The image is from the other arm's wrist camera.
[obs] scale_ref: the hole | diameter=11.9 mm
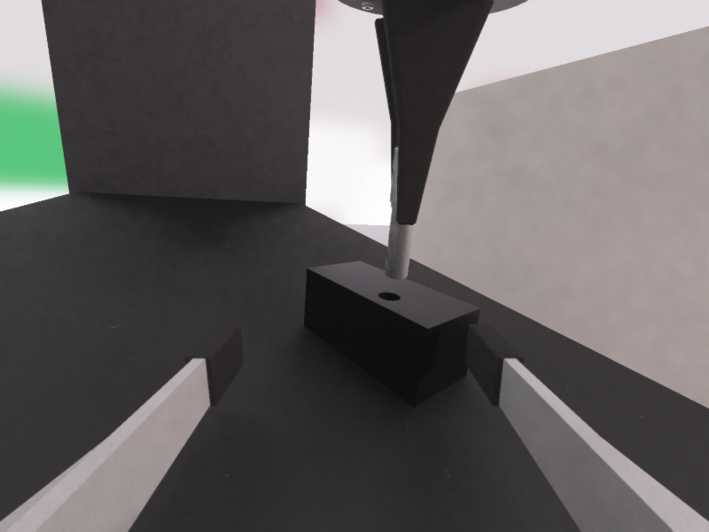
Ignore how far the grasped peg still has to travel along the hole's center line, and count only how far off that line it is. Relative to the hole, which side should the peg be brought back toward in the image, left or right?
Left
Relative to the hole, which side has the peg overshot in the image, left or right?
Right
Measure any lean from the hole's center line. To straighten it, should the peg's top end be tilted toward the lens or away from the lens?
Away from the lens, 10 degrees.
